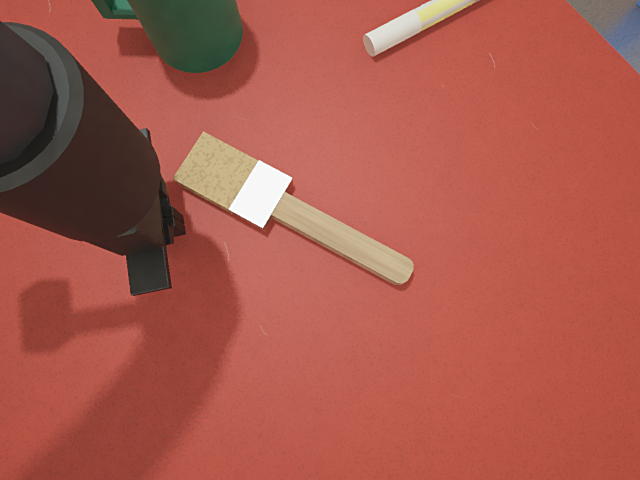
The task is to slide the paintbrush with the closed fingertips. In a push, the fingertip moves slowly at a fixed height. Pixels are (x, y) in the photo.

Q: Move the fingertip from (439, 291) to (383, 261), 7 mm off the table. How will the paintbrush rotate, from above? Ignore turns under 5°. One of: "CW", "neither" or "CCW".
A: neither
